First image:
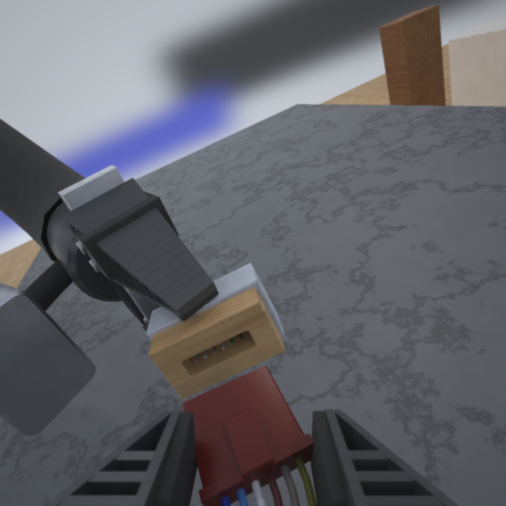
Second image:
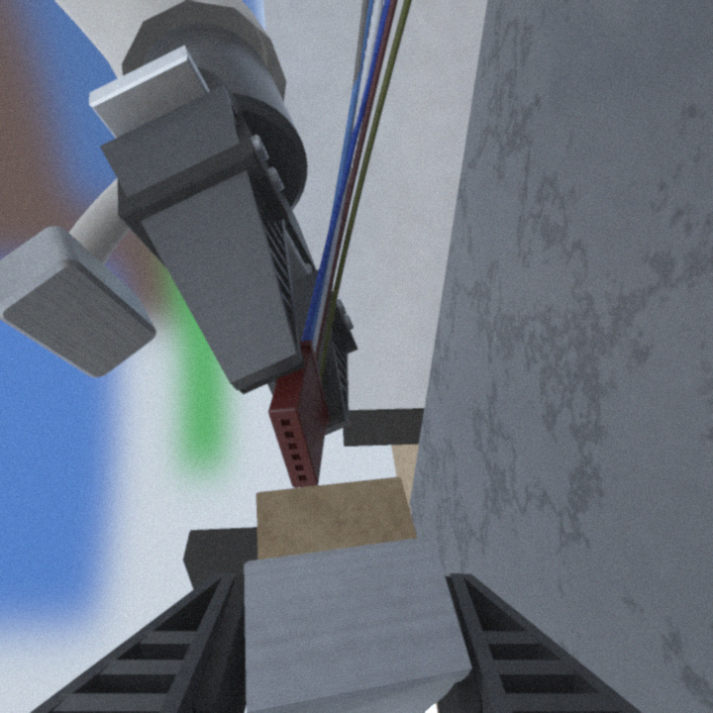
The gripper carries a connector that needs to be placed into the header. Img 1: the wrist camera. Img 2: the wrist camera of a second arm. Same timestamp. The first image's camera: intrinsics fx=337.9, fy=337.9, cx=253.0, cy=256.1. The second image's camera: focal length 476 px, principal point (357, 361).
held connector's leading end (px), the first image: (227, 389)
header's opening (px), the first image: (219, 353)
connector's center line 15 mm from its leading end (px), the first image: (250, 448)
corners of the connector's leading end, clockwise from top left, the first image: (181, 402), (266, 364), (269, 378), (188, 415)
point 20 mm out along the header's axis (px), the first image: (222, 406)
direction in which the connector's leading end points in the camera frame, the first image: [-0.37, -0.47, 0.80]
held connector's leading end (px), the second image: (294, 451)
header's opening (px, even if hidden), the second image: (323, 539)
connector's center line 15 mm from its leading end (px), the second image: (304, 400)
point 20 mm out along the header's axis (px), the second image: (310, 436)
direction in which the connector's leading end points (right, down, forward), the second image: [-0.04, 0.59, -0.81]
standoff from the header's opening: 18.9 mm
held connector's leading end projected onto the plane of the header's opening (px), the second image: (304, 549)
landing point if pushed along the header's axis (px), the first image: (223, 341)
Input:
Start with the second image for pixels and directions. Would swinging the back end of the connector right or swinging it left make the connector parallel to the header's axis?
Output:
left
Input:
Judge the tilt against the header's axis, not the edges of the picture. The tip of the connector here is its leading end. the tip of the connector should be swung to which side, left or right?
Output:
right
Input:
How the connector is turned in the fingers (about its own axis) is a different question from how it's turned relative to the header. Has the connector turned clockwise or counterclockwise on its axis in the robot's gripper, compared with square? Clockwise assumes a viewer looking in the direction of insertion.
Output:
counterclockwise
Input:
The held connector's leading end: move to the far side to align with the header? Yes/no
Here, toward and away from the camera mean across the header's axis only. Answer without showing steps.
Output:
no
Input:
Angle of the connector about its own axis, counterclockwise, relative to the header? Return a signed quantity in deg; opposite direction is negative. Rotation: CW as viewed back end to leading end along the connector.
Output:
-13
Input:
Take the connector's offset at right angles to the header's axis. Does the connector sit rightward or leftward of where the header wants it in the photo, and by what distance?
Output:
Leftward, 3.3 mm
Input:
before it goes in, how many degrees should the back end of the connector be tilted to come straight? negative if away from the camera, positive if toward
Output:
+11°
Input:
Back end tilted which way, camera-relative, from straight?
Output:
Away from the camera.
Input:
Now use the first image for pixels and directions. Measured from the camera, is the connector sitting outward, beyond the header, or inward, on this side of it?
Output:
Inward
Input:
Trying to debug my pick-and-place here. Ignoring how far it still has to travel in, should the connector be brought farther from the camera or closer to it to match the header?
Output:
Farther
